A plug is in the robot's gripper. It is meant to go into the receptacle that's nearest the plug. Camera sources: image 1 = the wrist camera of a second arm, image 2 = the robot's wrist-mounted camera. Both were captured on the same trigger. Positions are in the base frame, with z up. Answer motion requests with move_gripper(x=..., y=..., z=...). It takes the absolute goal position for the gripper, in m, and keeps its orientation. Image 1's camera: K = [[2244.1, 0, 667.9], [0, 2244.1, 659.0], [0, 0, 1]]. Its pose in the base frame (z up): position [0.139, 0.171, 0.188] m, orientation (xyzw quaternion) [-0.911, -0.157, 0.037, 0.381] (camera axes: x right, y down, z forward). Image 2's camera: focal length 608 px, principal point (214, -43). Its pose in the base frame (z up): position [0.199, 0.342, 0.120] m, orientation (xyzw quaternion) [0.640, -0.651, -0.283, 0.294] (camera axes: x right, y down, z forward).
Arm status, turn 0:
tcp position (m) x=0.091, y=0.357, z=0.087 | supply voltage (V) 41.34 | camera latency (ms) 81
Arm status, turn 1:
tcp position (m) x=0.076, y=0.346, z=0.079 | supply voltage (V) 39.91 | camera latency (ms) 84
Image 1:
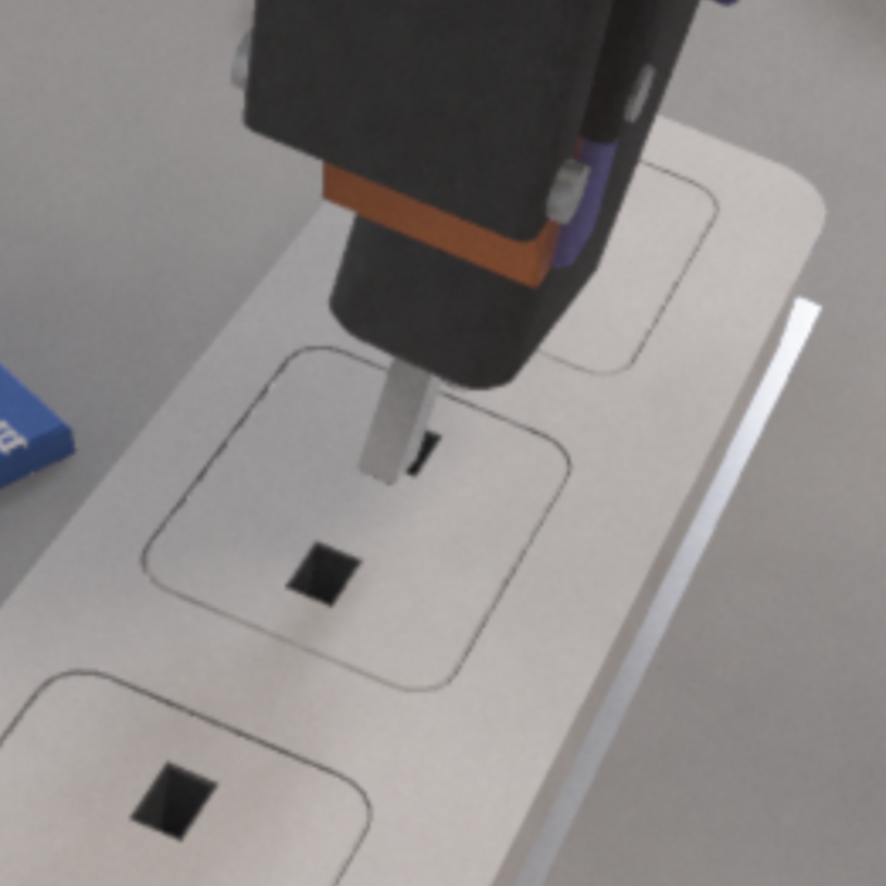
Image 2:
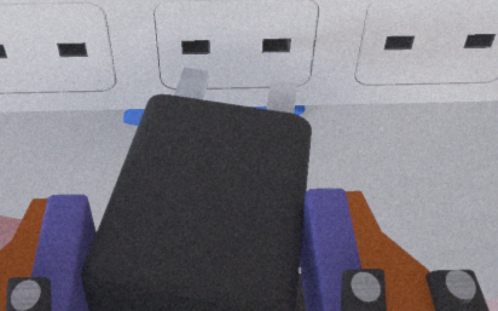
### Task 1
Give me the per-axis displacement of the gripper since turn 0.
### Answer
x=-0.015, y=-0.011, z=-0.008
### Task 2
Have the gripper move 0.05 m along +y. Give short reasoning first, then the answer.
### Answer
Now at x=0.076, y=0.346, z=0.079
Move by x=0.000, y=0.050, z=0.000
x: 0.076 + 0.000 = 0.076
y: 0.346 + 0.050 = 0.396
z: 0.079 + 0.000 = 0.079
So: move_gripper(x=0.076, y=0.396, z=0.079)
